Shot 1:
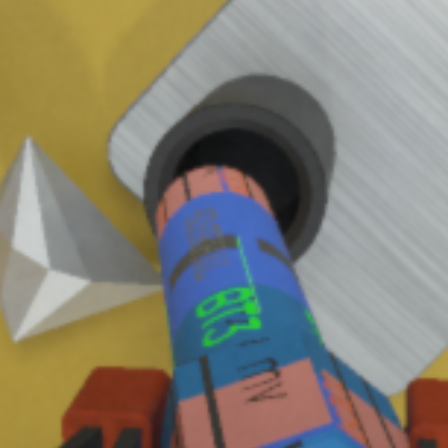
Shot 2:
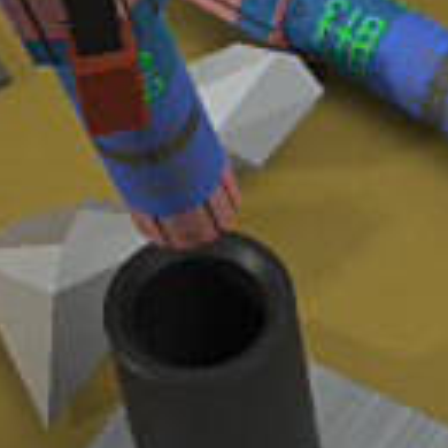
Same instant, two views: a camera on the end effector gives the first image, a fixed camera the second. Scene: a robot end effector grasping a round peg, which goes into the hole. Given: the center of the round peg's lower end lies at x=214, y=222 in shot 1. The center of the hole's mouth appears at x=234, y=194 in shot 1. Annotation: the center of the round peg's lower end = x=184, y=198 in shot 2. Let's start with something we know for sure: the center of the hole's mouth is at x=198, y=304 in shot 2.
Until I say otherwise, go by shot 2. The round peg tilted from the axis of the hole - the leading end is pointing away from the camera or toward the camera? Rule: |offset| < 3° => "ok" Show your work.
If it were straight, the round peg would be seen about 37° from end-on
It's seen about 27° from end-on
Its back end leans 37 - 27 = 10° toward the camera, so its leading end points away from the camera
Answer: away
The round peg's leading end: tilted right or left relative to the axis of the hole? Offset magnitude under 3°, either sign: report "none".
right
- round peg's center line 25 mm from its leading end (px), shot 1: x=228, y=282
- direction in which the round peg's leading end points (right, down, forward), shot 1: [-0.25, -0.29, 0.92]
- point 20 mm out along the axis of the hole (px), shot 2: x=183, y=232
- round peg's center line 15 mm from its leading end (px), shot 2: x=164, y=158
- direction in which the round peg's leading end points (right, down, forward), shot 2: [0.08, 0.39, 0.92]
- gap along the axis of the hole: 28.8 mm
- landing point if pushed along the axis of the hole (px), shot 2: x=205, y=302
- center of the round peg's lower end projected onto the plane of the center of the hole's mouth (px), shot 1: x=234, y=187
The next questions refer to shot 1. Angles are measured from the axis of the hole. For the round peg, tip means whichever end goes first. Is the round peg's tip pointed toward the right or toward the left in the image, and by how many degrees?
Toward the left, 11°
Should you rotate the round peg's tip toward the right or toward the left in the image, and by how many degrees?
Toward the right, 11°
